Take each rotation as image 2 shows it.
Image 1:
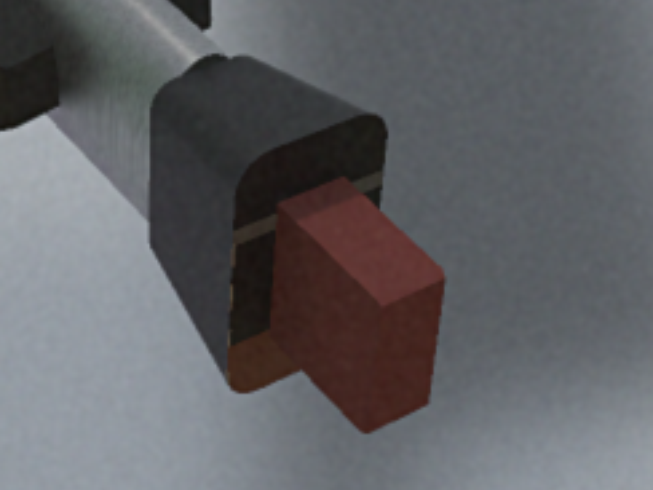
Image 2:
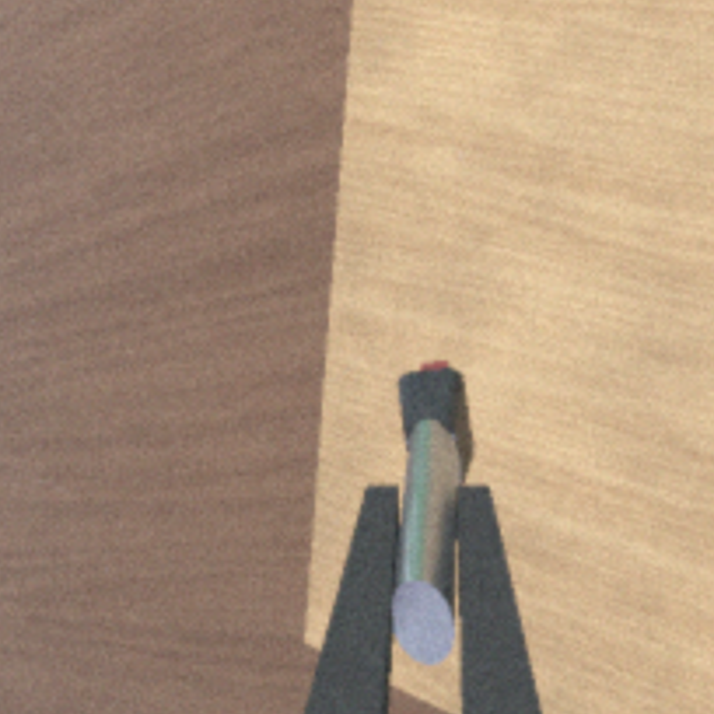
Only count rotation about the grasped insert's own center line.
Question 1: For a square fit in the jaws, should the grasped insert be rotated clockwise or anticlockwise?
clockwise
